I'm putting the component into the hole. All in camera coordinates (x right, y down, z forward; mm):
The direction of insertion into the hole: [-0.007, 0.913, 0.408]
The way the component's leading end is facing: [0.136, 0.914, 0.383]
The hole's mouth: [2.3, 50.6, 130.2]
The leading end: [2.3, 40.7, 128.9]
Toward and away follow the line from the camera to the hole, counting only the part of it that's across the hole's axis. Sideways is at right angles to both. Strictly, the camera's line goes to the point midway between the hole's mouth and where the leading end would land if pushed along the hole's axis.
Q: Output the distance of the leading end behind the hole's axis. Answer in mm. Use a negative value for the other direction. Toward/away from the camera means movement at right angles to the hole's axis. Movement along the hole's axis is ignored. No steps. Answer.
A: 2.9

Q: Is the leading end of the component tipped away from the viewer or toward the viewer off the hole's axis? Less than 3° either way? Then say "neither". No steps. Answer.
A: neither

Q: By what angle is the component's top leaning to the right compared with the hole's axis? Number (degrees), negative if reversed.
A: -8
